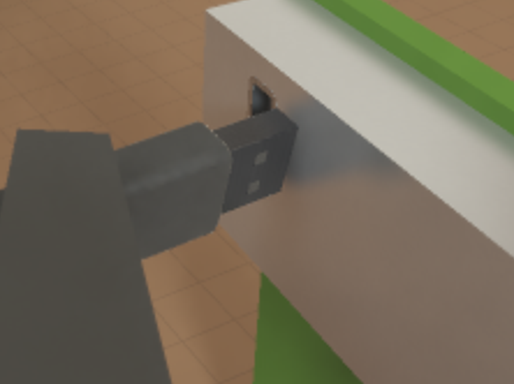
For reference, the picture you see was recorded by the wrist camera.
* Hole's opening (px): (260, 127)
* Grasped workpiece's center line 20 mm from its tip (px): (157, 195)
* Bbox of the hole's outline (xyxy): [249, 82, 273, 172]
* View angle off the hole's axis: 62°
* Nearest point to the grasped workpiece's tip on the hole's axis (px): (256, 128)
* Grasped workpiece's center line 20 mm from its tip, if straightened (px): (146, 189)
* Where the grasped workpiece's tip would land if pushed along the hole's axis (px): (284, 148)
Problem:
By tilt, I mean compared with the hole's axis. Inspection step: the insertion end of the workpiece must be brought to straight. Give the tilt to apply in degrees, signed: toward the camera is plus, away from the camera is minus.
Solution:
7°
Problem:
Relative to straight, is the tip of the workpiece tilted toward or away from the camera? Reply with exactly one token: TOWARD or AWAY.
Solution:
AWAY
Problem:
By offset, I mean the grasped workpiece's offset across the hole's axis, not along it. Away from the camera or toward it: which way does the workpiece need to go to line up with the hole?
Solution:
away
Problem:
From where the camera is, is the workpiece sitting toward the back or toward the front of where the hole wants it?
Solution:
front
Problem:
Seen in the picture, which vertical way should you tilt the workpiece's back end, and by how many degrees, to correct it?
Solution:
Up, 3°
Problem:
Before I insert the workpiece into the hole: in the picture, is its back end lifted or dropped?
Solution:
Dropped
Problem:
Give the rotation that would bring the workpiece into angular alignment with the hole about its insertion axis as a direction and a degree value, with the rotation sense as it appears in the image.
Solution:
anticlockwise 9 deg
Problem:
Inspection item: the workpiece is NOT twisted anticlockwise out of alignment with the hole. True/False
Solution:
True
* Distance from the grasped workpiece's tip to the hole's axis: 5.8 mm
